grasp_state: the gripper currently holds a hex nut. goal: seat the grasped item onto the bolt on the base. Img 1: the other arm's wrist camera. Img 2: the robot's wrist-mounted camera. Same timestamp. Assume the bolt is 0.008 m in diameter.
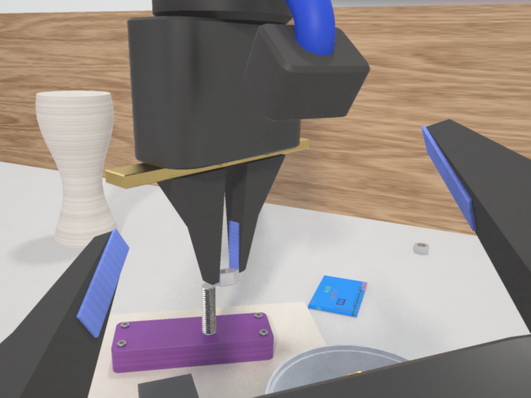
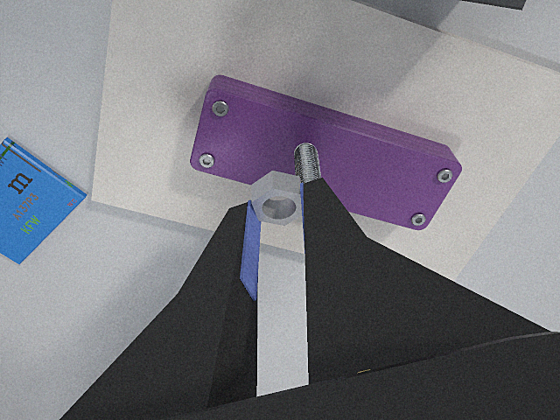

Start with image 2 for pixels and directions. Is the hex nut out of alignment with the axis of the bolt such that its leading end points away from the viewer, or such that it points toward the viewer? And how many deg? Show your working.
If it were straight, the hex nut would be seen about 32° from end-on
It's seen about 45° from end-on
Its rear end leans 45 - 32 = 13° away from the viewer, so its leading end points toward the viewer
Final answer: 13° toward

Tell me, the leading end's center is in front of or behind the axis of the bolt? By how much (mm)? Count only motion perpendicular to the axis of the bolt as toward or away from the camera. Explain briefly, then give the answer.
Image 2: leading end at (278, 189), bolt at (310, 201)
Image 1: leading end at (226, 283), bolt at (208, 285)
Let g be the gap along the axis, d the offset away from image 2's camera, and s the offset to the right in image 2
s ≈ -8.7 mm
In image 2 it looks -4.1 mm out along the axis: 0.55 g + 0.83 d + 0.05 s = -4.1
In image 1 it looks 1.0 mm out along the axis: 0.89 g + 0.41 d - 0.19 s = 1.0
Solving: g = 1.9 mm, d = -5.7 mm
Final answer: 5.7 mm in front

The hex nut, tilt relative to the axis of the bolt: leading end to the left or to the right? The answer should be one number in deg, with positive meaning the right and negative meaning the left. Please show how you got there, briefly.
Leading end at (278, 189)
10 mm back along its center line: (279, 217)
If it were straight, that would be at (278, 210)
The difference has a component of 0.6 px to the right
At about 3.96 px/mm, that's 0.6 / 3.96 = 0.2 mm
Its rear end leans asin(0.2 / 10) = 1° that way, so its leading end points to the left
Final answer: -1

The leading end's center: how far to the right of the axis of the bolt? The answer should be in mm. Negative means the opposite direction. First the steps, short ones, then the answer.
Leading end at (278, 189), bolt at (310, 201)
Gap along the axis ≈ 1.8 mm
Pushed straight on, it lands at (278, 185)
Its miss has a component of 31.5 px to the left
Scale that way ≈ 3.64 px/mm
Offset = 31.5 / 3.64 = 8.7 mm
Final answer: -8.7
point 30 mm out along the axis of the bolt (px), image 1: (207, 234)
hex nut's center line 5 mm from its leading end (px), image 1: (225, 274)
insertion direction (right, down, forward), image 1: [-0.02, 0.96, 0.29]
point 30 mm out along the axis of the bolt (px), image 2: (318, 274)
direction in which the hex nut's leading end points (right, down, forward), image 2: [-0.03, -0.74, 0.67]
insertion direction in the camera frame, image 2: [0.00, -0.56, 0.83]
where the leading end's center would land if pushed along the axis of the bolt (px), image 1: (226, 286)

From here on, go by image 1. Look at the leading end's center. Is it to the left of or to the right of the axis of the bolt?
right

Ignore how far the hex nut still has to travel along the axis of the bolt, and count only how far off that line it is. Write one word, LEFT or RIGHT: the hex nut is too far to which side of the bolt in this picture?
RIGHT
